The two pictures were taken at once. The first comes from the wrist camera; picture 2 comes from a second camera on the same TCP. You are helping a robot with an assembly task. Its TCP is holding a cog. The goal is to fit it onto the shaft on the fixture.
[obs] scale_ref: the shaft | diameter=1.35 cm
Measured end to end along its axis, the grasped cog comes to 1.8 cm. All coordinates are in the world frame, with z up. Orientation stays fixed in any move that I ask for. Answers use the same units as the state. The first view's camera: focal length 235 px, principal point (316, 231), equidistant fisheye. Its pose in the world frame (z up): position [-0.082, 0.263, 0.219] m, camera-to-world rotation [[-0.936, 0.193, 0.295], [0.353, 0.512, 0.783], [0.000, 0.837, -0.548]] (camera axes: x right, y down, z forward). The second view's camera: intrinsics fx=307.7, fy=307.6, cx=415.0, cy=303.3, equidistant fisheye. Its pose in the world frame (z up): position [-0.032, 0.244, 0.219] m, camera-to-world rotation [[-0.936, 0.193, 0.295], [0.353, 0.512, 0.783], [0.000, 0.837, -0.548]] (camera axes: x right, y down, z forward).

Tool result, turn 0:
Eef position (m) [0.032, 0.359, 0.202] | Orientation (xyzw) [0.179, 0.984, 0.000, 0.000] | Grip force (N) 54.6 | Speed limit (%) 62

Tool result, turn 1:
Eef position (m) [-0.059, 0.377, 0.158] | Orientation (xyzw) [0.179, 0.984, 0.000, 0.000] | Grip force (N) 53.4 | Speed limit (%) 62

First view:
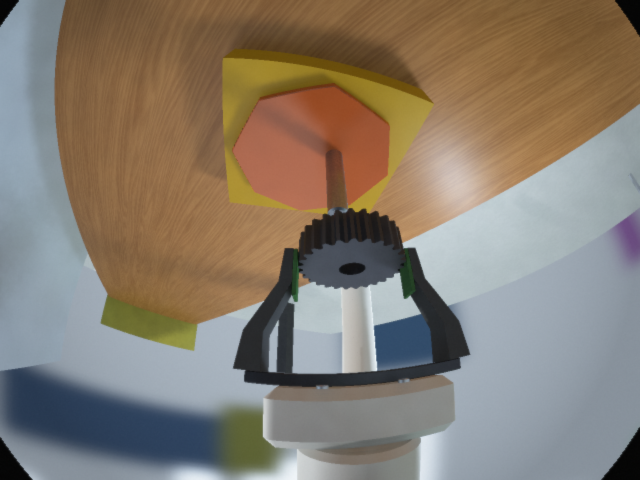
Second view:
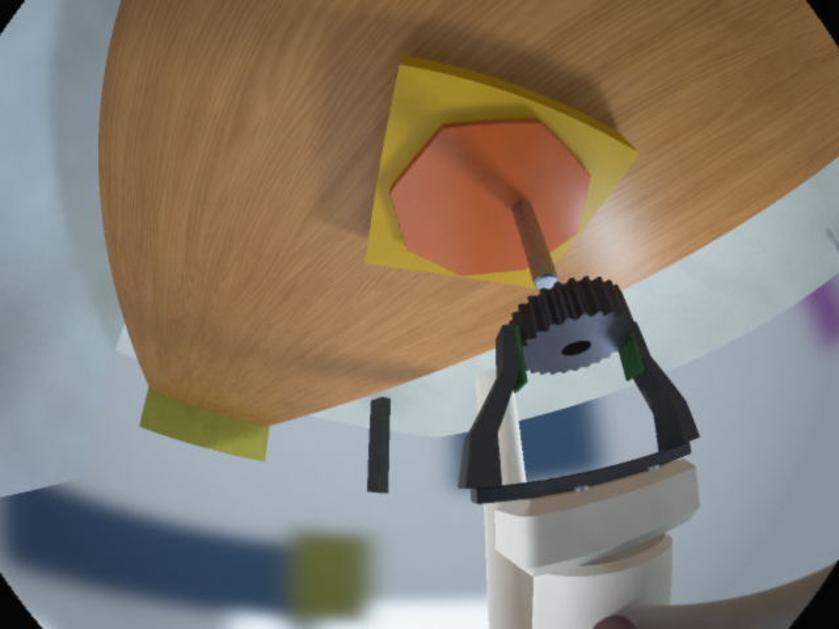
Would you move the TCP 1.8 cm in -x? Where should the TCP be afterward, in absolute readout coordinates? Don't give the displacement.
[-0.077, 0.377, 0.158]

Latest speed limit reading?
62%
